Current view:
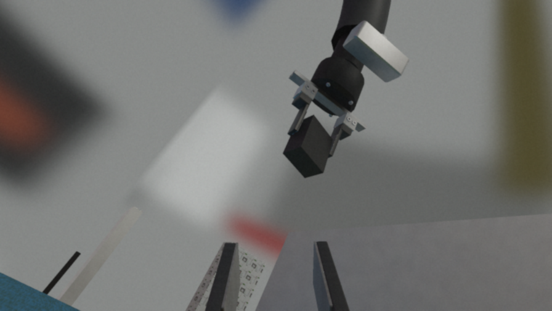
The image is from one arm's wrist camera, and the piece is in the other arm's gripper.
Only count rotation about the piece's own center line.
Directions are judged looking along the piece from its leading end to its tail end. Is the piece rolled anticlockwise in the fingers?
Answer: no
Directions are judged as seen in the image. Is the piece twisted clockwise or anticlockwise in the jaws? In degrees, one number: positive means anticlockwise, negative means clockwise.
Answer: -16
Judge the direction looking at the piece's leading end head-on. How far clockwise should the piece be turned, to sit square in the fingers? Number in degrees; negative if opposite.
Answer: -16
